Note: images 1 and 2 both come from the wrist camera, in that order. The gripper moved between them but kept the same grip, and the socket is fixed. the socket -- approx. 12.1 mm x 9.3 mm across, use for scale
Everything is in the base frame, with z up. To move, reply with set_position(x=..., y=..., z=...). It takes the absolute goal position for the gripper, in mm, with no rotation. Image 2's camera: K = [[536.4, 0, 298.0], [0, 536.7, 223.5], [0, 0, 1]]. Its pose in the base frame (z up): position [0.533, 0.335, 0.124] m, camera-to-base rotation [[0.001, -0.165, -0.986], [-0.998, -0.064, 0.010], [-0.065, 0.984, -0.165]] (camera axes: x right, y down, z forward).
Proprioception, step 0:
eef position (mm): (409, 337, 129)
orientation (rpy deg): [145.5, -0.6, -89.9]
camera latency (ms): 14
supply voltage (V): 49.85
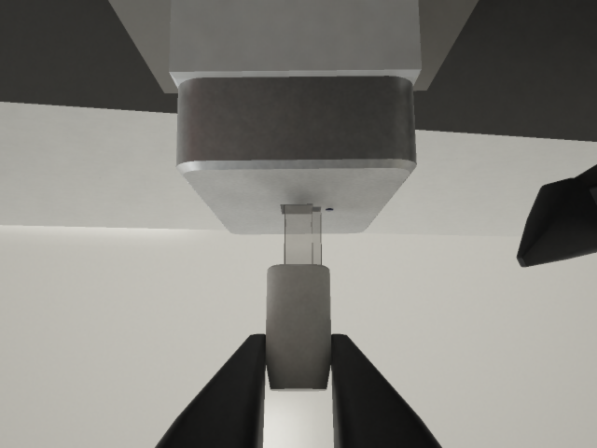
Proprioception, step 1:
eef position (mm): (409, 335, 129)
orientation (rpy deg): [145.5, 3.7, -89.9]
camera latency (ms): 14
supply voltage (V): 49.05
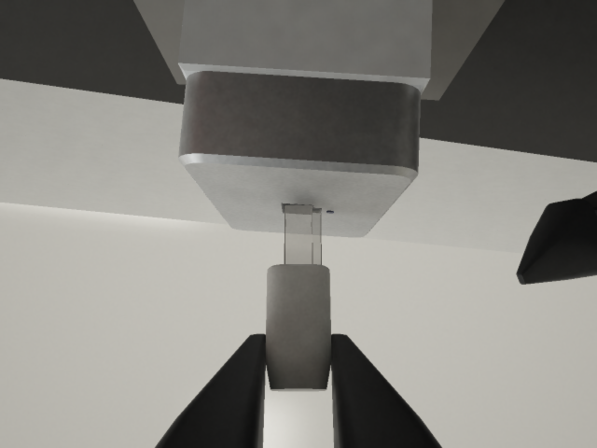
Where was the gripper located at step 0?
(409, 337, 129)
